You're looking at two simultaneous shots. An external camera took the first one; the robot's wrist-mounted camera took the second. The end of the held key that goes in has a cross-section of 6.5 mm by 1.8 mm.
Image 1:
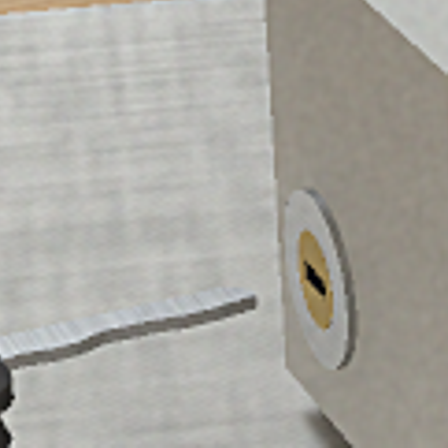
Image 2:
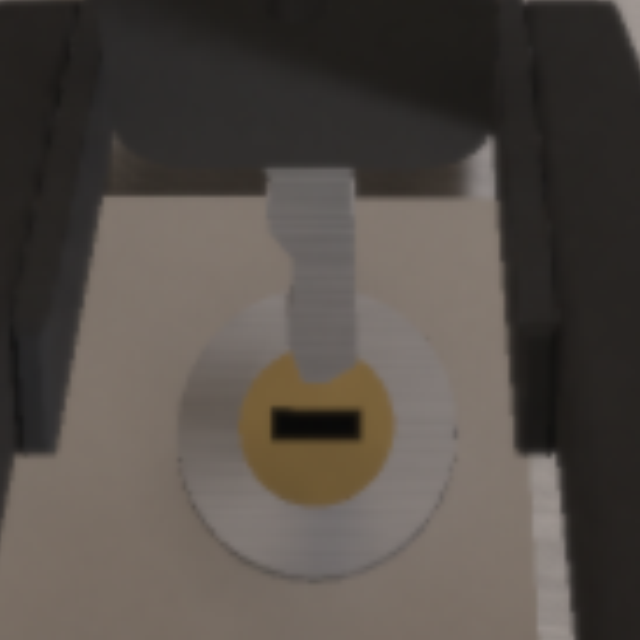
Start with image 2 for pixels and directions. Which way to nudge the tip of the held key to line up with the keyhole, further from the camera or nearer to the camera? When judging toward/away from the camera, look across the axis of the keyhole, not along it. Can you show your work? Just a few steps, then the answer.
Image 2: leading end at (315, 370), keyhole at (316, 424)
Image 1: leading end at (254, 298), keyhole at (315, 279)
Let g be the gap along the axis, d the offset away from image 2's camera, and s the offset to the right in image 2
s ≈ 0.1 mm
In image 2 it looks 3.8 mm out along the axis: 0.38 g + 0.92 d = 3.8
In image 1 it looks 8.0 mm out along the axis: 0.95 g + 0.11 d + 0.28 s = 8.0
Solving: g = 8.3 mm, d = 0.7 mm
So: nearer
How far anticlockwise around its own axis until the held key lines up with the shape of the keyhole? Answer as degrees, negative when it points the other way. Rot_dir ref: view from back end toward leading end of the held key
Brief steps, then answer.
Across its leading end, its midline runs from (302, 370) to (327, 370)
Matched to the keyhole, that would run from (302, 370) to (327, 370)
So it's rolled about 0°
So: 0
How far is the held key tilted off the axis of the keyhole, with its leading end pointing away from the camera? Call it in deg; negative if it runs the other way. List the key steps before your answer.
Leading end at (315, 370)
50 mm back along its center line: (299, 17)
If it were straight, that would be at (299, 17)
The difference has a component of 0.0 px further from the camera
At about 14.18 px/mm, that's 0.0 / 14.18 = 0.0 mm
Its back end leans asin(0.0 / 50) = 0° that way
So: 0
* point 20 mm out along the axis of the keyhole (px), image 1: (164, 313)
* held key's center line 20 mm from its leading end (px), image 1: (101, 333)
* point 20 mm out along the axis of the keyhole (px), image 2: (311, 309)
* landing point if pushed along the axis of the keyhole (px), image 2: (317, 415)
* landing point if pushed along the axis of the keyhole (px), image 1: (315, 284)
